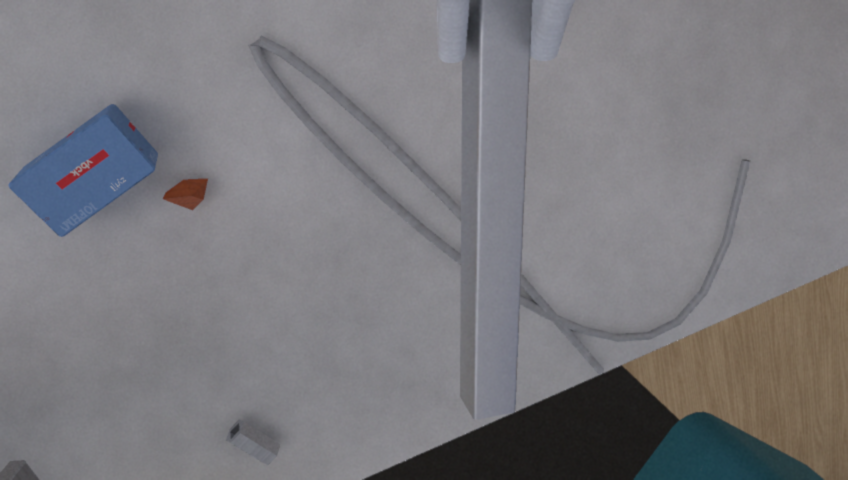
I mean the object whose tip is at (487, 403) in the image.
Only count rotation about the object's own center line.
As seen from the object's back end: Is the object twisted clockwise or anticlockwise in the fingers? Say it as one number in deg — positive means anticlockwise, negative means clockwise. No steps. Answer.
17
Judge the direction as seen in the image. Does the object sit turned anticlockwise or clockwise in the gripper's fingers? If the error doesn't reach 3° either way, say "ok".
anticlockwise
